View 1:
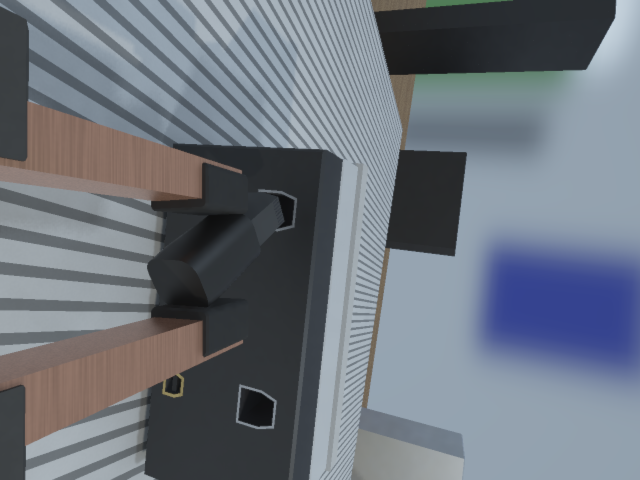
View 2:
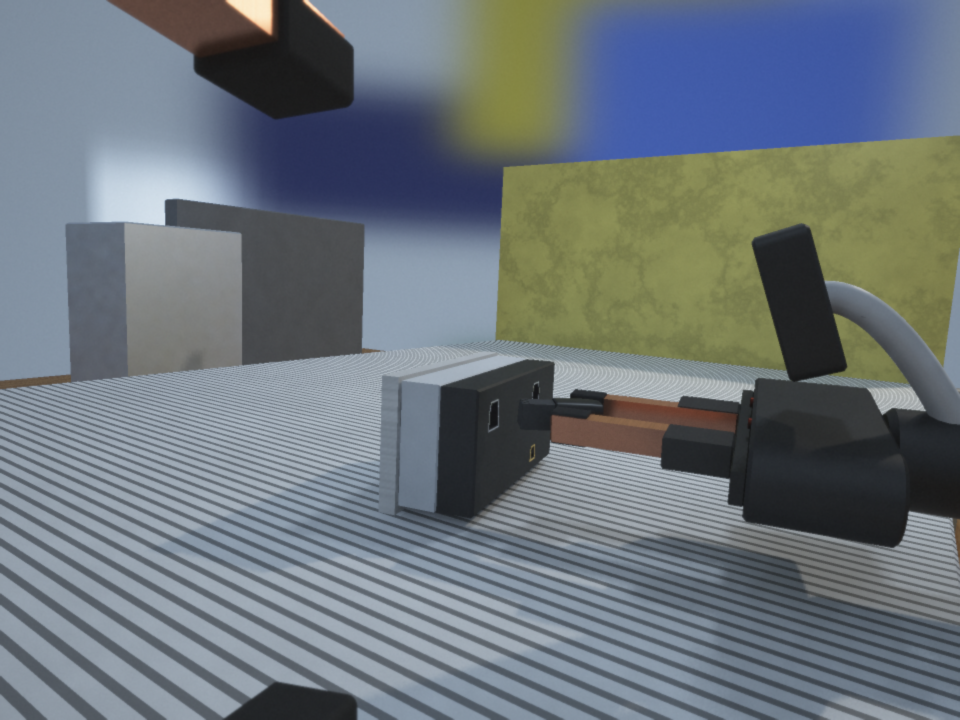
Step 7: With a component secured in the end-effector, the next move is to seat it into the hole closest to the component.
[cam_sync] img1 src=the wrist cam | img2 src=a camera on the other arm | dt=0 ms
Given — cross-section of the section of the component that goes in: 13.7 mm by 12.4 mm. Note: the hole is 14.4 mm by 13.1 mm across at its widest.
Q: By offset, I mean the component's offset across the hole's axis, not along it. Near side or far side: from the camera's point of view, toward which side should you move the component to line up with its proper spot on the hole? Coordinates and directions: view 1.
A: Far side
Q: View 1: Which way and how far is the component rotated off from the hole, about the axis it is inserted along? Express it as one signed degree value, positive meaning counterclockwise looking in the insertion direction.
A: +7°
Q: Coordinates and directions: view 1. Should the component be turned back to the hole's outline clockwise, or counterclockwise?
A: clockwise
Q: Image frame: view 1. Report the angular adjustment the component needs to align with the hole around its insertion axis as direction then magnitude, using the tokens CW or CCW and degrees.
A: CW 7
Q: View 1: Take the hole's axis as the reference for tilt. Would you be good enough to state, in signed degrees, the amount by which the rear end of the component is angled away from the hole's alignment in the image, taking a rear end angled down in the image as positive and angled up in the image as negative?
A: +29°
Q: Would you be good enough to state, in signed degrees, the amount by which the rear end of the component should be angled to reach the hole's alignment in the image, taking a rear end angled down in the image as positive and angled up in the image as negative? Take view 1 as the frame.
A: -29°
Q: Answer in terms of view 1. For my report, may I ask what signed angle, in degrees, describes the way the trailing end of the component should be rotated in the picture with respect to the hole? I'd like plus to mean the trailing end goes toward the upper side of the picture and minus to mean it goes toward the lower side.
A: +29°
